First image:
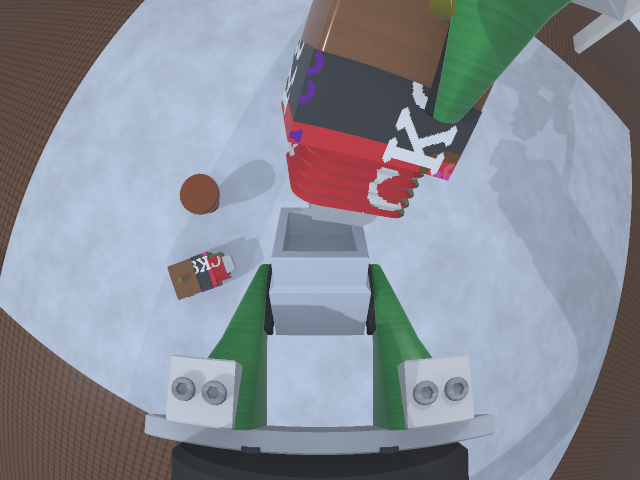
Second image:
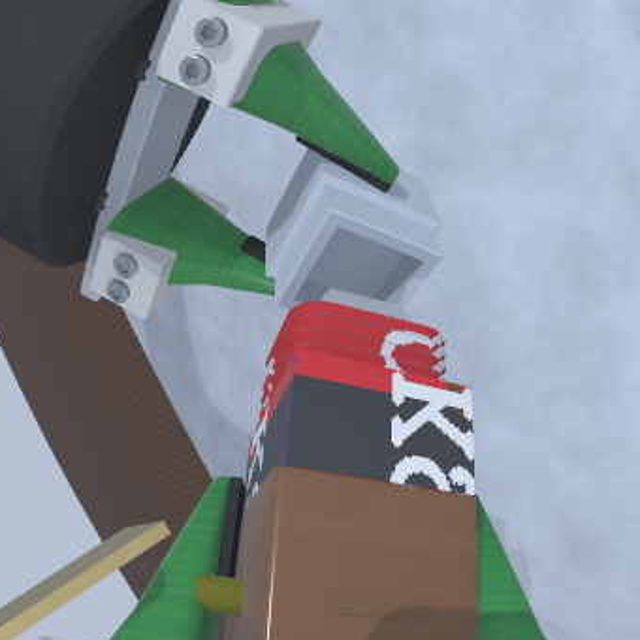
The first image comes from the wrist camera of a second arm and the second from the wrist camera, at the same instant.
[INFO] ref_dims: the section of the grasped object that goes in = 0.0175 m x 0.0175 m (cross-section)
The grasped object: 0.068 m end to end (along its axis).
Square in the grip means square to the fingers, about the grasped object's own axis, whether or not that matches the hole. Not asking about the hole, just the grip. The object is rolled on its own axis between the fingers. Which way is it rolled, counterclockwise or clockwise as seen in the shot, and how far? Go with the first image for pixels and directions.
Clockwise, 18°
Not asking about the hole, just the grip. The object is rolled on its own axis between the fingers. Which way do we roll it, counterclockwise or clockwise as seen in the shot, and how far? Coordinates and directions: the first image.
Counterclockwise, 18°
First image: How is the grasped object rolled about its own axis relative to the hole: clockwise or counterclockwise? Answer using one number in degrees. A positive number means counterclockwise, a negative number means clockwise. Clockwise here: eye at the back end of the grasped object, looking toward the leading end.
9
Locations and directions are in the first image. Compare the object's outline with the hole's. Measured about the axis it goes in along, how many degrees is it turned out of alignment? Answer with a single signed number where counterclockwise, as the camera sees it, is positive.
+9 degrees
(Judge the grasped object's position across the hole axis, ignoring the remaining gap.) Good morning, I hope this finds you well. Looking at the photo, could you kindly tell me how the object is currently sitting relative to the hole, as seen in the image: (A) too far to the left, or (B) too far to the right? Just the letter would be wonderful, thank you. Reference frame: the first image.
B
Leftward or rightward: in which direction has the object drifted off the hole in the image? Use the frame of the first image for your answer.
Rightward
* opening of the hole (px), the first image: (319, 229)
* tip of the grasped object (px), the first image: (332, 208)
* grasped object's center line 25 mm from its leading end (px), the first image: (363, 124)
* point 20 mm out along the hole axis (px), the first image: (319, 166)
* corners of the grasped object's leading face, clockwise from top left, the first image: (305, 190), (349, 198), (361, 226), (312, 219)
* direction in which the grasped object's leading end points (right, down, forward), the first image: [-0.28, 0.76, 0.59]
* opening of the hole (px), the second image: (358, 280)
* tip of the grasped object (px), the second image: (353, 315)
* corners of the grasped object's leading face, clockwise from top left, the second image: (330, 288), (399, 305), (373, 340), (310, 326)
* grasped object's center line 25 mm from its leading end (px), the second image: (347, 431)
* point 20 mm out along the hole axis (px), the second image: (370, 348)
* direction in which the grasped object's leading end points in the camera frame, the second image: [0.05, -0.93, 0.36]
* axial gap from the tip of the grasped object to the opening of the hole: 7 mm
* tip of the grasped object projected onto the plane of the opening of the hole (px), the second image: (349, 292)
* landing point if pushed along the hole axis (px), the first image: (332, 229)
